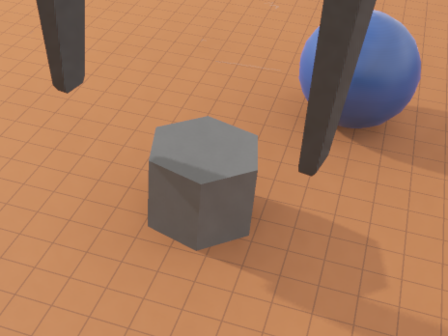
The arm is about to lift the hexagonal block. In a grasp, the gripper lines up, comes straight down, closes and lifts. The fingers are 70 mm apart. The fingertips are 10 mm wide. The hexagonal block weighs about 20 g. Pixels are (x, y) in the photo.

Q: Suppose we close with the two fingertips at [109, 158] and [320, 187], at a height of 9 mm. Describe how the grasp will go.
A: It's held firmly, and lifts cleanly.
